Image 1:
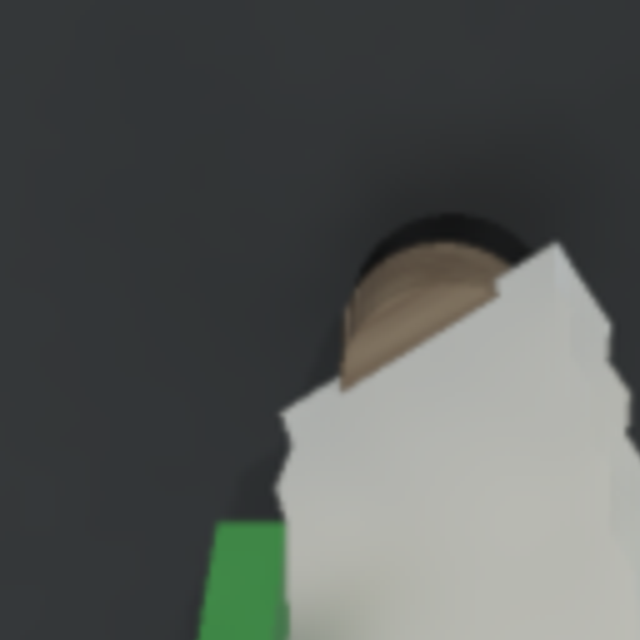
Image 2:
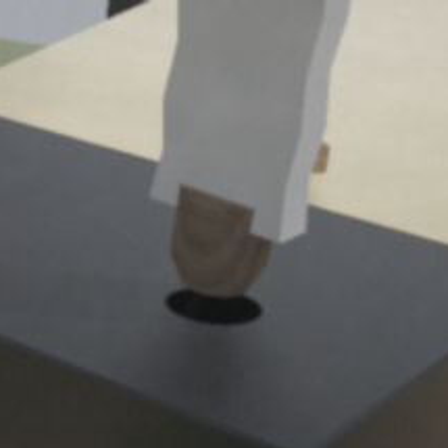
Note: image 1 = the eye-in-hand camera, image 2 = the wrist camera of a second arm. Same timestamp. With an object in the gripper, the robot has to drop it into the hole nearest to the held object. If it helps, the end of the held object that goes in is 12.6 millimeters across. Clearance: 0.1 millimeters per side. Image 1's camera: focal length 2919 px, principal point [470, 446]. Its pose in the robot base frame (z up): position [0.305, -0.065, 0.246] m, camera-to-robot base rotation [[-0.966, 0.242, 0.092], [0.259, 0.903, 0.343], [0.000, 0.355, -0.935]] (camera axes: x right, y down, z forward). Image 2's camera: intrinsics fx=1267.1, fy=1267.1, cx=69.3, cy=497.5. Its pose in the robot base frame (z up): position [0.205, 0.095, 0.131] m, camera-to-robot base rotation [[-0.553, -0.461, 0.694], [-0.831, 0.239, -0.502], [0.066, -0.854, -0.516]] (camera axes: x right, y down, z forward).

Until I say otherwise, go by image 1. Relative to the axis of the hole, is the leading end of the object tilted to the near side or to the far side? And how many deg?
Far side, 1 deg
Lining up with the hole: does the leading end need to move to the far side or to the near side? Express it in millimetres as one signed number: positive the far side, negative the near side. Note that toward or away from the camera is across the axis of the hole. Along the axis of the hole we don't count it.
0.0
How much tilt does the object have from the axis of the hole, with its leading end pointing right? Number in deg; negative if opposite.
-2
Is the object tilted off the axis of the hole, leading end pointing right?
No
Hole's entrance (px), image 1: [452, 309]
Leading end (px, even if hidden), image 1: [441, 324]
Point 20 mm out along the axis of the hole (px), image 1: [450, 416]
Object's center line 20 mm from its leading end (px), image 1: [451, 428]
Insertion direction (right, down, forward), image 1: [0.00, -0.36, 0.93]
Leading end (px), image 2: [214, 281]
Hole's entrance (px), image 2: [213, 305]
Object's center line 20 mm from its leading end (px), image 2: [240, 128]
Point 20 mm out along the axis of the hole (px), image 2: [233, 153]
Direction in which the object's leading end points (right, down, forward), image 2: [-0.09, 0.84, 0.54]
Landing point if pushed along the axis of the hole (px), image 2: [211, 303]
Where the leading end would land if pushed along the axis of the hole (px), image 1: [441, 309]
